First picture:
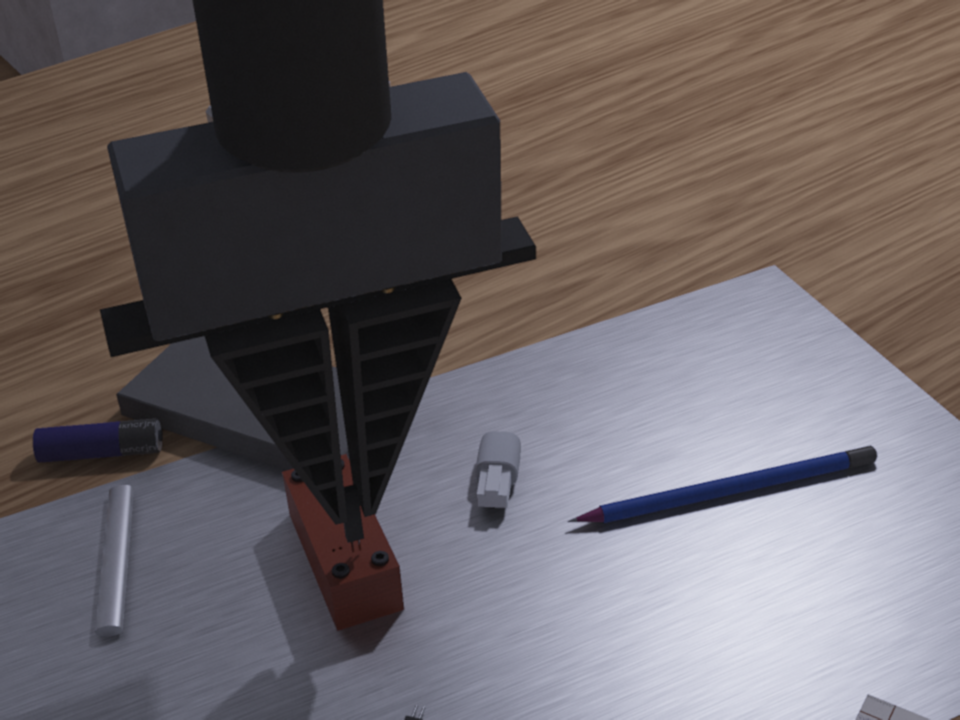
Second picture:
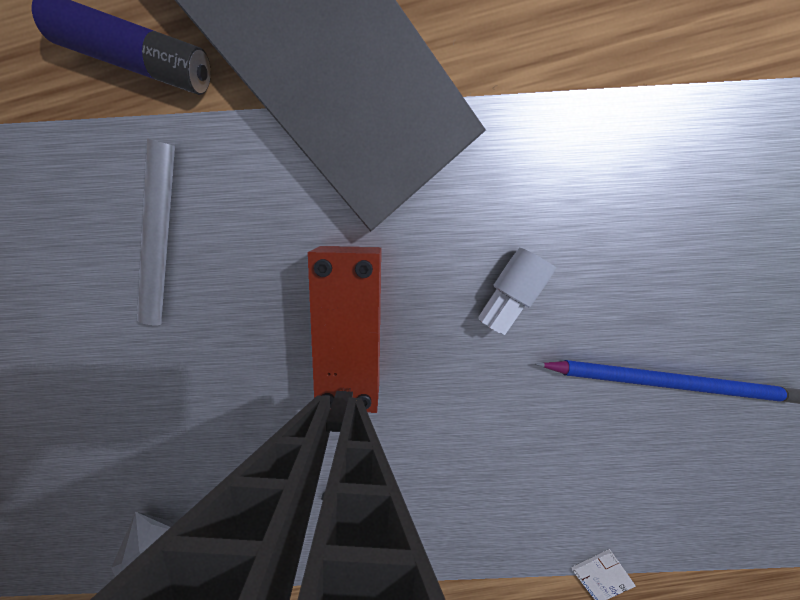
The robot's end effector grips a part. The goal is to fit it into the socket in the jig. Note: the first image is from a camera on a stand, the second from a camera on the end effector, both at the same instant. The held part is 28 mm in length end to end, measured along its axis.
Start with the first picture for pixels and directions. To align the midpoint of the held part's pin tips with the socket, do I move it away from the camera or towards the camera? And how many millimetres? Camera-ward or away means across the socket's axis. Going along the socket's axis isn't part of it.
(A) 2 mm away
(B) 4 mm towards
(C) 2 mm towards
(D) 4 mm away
D

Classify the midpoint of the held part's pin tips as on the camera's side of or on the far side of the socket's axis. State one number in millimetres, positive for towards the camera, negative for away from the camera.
4

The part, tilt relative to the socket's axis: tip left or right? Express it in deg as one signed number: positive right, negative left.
0

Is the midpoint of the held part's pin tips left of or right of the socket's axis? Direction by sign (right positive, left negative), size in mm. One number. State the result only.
7

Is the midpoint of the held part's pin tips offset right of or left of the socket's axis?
right

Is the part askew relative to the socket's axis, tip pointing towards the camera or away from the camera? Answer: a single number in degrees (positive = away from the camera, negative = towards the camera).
-5

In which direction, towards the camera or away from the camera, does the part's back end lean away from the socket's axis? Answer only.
away

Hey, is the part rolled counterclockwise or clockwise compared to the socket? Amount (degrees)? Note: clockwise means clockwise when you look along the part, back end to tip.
Can't tell exactly from this view: somewhere between 21° clockwise and 8° counterclockwise. I'd look again from closer, or from another side.
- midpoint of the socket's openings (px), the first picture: (337, 549)
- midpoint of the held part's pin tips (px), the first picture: (356, 550)
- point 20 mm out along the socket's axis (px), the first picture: (331, 508)
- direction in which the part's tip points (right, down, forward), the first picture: [0.06, 0.84, 0.54]
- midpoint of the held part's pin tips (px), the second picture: (346, 388)
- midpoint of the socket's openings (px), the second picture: (331, 374)
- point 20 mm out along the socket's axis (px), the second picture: (321, 402)
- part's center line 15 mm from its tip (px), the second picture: (341, 407)
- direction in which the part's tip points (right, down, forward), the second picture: [-0.01, -0.18, 0.98]
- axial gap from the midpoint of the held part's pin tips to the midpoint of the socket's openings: 2 mm
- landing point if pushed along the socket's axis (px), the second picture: (347, 386)
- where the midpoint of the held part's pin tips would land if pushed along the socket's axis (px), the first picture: (357, 554)
